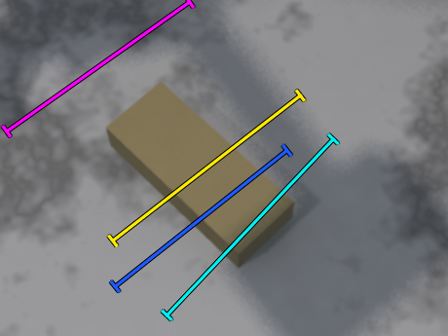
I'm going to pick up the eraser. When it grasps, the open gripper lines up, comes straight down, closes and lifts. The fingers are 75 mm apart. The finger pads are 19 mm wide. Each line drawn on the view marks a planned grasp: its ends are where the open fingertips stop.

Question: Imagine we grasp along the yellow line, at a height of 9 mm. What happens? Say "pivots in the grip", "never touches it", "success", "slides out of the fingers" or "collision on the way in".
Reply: success
